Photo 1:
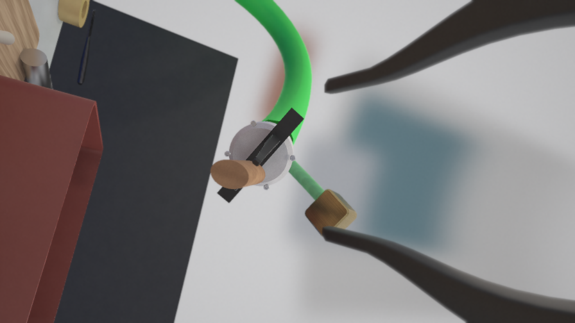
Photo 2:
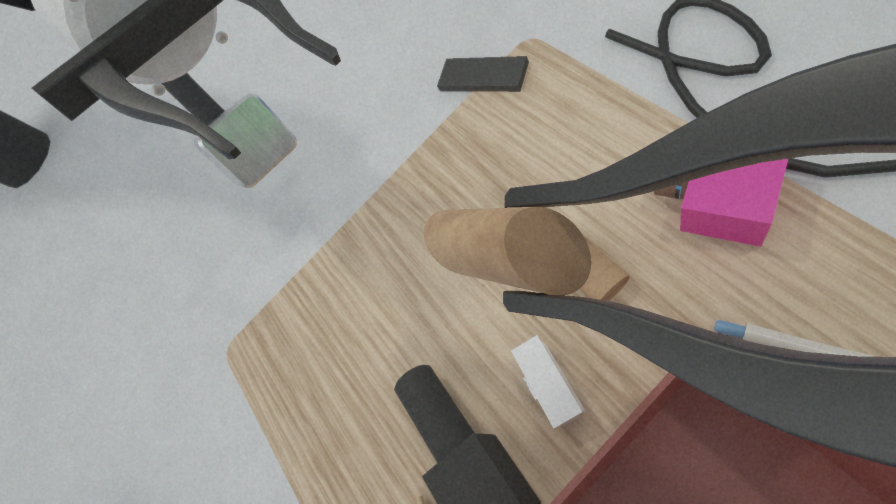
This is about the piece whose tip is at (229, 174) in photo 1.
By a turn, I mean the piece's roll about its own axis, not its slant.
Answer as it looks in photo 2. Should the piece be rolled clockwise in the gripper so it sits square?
No
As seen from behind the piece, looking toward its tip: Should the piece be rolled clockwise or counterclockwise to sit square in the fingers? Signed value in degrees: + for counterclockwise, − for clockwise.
27
